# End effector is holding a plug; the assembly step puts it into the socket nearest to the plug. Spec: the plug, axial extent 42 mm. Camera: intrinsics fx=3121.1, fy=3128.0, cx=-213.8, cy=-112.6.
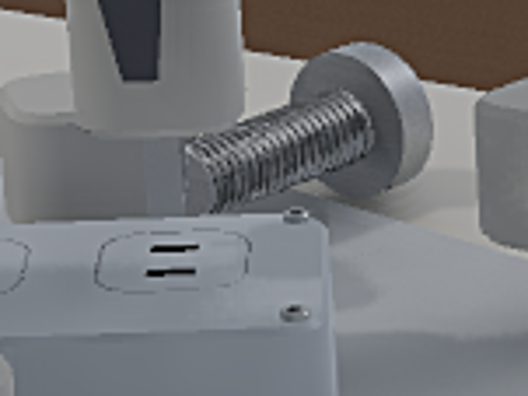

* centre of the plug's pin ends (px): (168, 205)
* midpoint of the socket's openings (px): (172, 260)
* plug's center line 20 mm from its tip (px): (160, 92)
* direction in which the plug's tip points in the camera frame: [0.10, 0.98, 0.19]
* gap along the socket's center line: 9.6 mm
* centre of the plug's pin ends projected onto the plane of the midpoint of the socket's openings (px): (172, 259)
